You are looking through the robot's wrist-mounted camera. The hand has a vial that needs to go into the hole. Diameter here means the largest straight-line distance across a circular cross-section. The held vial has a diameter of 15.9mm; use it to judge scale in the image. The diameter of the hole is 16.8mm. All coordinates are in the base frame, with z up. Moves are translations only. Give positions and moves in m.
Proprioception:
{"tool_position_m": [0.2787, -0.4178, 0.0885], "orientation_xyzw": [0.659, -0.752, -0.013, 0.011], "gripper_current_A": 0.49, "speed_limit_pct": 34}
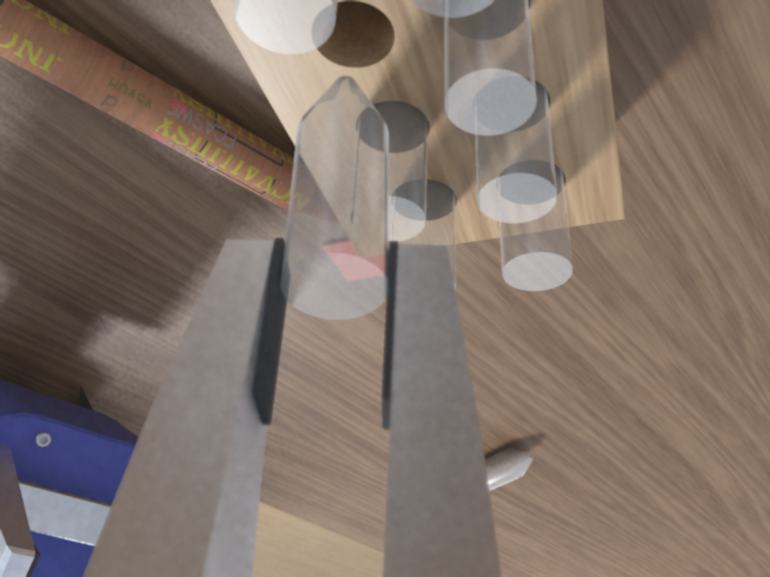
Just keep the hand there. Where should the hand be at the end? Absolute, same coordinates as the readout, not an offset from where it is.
[0.2787, -0.4178, 0.0885]
